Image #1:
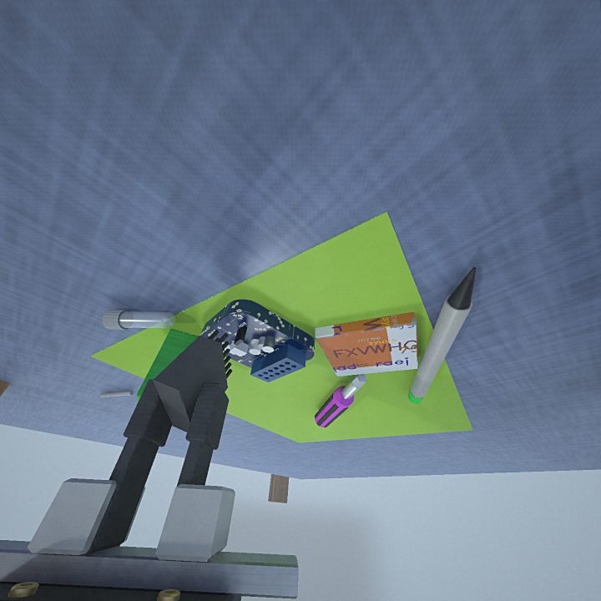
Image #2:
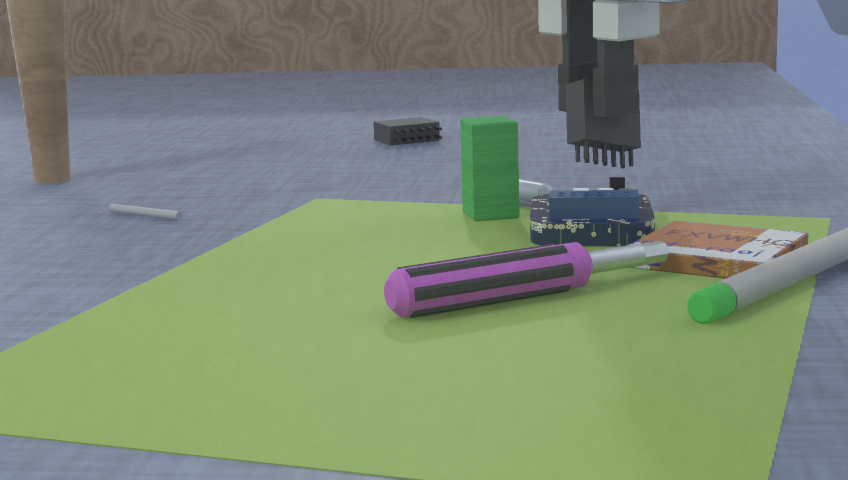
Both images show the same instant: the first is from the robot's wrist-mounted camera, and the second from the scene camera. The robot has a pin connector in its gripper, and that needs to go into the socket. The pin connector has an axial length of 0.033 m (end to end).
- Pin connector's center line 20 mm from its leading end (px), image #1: [197, 383]
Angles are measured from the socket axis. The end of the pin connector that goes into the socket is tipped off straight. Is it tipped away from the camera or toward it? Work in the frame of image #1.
away
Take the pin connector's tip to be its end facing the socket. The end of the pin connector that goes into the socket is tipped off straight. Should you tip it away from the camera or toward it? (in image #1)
toward
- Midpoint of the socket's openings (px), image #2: [593, 193]
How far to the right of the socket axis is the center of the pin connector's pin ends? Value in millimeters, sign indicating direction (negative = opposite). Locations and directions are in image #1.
-30
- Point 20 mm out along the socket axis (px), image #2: [593, 143]
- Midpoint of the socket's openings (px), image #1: [276, 371]
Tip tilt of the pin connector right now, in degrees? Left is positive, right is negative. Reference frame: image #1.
-19°
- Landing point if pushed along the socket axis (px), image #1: [227, 342]
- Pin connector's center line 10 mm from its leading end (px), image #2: [604, 140]
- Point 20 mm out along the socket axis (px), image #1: [271, 405]
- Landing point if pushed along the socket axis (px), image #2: [604, 176]
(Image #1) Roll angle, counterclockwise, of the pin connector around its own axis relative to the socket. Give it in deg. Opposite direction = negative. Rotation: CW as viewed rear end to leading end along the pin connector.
41
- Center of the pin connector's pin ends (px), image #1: [224, 351]
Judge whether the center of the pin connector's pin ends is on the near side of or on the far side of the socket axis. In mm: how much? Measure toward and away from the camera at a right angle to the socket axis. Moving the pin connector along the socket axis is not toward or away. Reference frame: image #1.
23 mm to the near side
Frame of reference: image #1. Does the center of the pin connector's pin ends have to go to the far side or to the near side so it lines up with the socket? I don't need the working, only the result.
Far side
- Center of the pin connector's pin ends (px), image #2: [604, 163]
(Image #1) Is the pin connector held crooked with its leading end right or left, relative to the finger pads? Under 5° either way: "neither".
Right
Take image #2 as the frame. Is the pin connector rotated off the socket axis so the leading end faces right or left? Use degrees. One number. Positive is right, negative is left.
1
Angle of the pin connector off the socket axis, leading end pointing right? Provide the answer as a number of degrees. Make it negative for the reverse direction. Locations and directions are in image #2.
1
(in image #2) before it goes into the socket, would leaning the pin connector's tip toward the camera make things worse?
yes
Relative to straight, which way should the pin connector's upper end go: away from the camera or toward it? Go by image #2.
Its upper end should go toward the camera.
